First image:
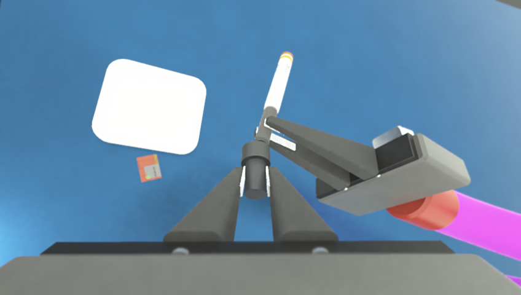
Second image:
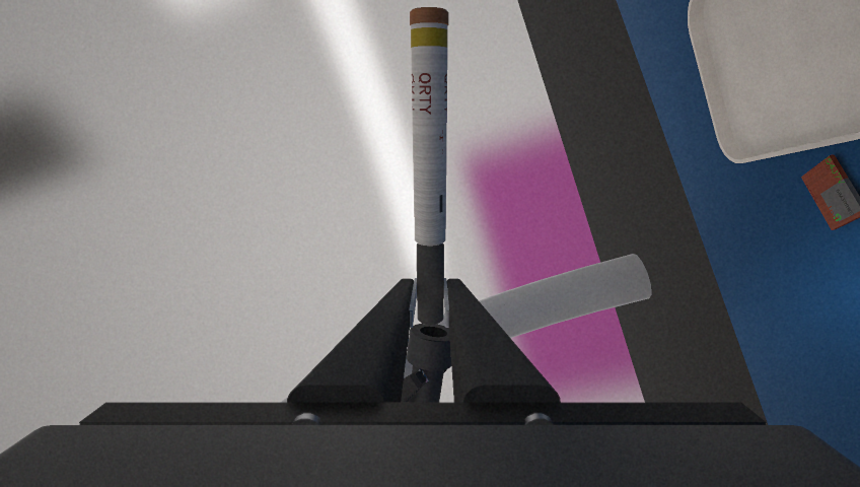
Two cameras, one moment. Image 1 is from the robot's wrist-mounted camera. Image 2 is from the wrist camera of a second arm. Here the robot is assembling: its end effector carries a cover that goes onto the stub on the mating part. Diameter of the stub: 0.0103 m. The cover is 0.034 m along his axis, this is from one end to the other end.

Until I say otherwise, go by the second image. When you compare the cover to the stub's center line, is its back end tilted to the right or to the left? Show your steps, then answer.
Leading end at (433, 331)
30 mm back along its center line: (423, 400)
If it were straight, that would be at (433, 392)
The difference has a component of 9.9 px to the left
At about 2.39 px/mm, that's 9.9 / 2.39 = 4.1 mm
Its back end leans asin(4.1 / 30) = 8° that way, so its leading end points to the right
Final answer: left
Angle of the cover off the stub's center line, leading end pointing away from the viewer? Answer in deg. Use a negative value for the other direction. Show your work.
Leading end at (433, 331)
30 mm back along its center line: (423, 400)
If it were straight, that would be at (433, 392)
The difference has a component of 9.2 px toward the viewer
At about 1.64 px/mm, that's 9.2 / 1.64 = 5.6 mm
Its back end leans asin(5.6 / 30) = 11° that way, so its leading end points away from the viewer
Final answer: 11
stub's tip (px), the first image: (261, 143)
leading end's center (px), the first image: (255, 149)
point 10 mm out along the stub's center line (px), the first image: (257, 154)
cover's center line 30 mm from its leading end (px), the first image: (255, 188)
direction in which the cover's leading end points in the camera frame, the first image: [-0.01, -0.78, 0.62]
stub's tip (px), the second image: (430, 321)
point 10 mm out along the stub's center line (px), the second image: (430, 343)
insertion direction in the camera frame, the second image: [0.00, -0.94, -0.35]
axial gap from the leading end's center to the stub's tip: 5.9 mm
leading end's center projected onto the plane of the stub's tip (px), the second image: (433, 318)
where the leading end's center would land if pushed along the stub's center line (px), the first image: (258, 142)
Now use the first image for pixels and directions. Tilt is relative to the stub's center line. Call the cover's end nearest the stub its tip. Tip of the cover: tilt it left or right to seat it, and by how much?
Right by 13°
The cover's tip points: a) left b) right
a
